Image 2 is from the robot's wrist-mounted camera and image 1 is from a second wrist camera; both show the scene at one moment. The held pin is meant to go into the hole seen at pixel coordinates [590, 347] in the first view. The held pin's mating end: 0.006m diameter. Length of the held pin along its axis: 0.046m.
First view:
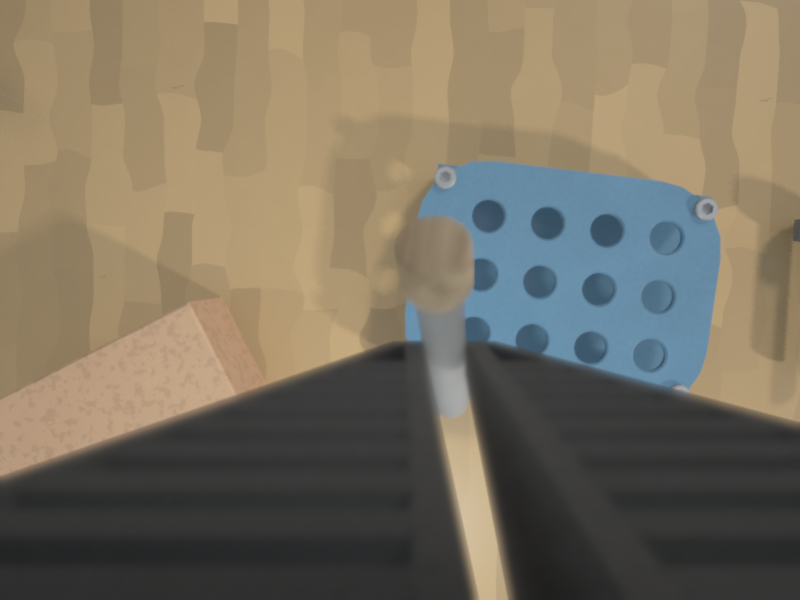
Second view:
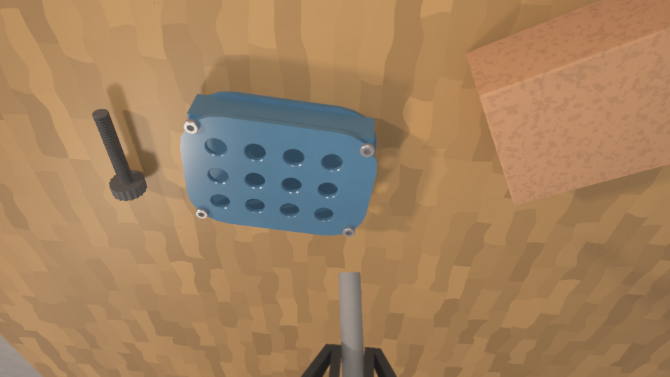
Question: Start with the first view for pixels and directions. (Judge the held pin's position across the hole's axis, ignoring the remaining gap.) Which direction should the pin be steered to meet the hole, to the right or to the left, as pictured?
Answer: It should be steered to the right.
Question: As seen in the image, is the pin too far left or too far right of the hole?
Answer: Too far left
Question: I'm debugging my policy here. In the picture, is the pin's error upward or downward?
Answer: Downward
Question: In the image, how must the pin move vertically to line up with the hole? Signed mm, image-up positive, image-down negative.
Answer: +2.8 mm
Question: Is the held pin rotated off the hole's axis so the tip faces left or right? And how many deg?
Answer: right, 5 deg
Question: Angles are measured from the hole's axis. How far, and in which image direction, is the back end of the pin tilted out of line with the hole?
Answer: 5° to the left
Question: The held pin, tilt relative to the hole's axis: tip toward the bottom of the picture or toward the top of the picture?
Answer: down
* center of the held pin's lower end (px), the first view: (450,400)
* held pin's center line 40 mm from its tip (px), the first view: (436,272)
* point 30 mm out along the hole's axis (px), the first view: (628,364)
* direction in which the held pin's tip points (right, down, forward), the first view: [0.10, 0.50, 0.86]
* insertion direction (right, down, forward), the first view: [0.03, -0.04, 1.00]
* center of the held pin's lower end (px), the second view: (349,272)
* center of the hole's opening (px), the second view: (255,152)
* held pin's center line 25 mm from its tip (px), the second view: (353,369)
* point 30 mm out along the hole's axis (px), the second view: (237,211)
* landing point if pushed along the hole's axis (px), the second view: (354,150)
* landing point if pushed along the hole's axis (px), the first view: (440,358)
